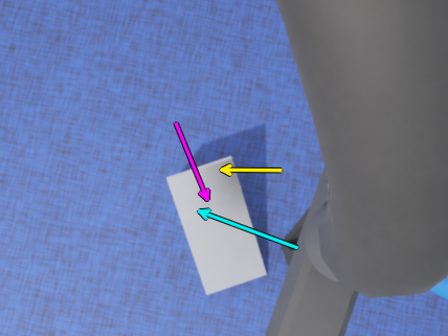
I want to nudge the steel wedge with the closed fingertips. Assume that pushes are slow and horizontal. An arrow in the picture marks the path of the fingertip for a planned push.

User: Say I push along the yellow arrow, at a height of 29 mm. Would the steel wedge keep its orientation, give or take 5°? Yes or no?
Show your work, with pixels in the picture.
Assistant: The push goes from (280, 170) to (221, 169).
In the picture, it goes mostly left.
The center of mass is at (212, 212).
The push's line passes above the center of mass.
Pushing left, above the center of mass, turns it counterclockwise.
Answer: No
